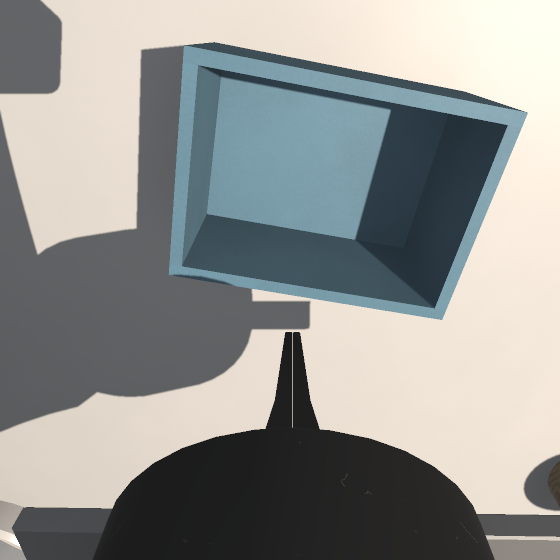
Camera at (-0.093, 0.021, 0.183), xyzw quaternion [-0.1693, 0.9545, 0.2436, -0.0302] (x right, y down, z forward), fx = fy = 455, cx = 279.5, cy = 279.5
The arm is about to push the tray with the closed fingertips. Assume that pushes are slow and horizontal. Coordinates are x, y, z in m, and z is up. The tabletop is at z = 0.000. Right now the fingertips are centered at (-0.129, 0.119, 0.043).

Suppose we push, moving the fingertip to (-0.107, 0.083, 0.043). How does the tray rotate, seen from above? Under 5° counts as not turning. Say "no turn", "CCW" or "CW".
CW
